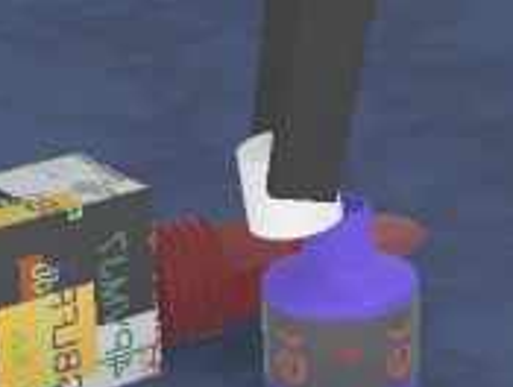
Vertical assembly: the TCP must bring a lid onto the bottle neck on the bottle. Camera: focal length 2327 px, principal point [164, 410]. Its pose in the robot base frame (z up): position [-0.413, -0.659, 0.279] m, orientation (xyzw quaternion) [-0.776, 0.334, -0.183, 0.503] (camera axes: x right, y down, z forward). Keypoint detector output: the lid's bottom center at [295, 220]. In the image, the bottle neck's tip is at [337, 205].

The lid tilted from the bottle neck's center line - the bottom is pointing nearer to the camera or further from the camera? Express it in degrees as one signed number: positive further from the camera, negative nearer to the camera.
1
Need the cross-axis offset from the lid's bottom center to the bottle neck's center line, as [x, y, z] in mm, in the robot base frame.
[18.6, 3.2, 0.0]
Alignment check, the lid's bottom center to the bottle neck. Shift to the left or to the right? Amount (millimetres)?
10.2 mm right
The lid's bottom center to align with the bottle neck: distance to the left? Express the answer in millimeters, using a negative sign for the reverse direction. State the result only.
-10.2
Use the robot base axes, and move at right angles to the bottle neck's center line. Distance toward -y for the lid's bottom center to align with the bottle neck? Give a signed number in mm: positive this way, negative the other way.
-3.2
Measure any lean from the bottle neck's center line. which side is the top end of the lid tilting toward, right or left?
left
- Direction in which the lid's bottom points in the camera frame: [0.17, 0.89, 0.43]
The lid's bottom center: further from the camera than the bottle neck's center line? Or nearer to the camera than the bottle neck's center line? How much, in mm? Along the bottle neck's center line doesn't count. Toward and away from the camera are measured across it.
15.9 mm nearer
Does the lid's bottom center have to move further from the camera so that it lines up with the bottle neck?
Yes
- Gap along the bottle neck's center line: 2.3 mm
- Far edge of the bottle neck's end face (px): [337, 193]
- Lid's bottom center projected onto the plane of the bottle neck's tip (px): [296, 230]
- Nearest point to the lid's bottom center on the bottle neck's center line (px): [337, 196]
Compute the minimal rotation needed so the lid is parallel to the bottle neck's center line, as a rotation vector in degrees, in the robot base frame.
[4, 5, 0]
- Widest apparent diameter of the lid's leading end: 94 px
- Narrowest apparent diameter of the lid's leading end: 34 px
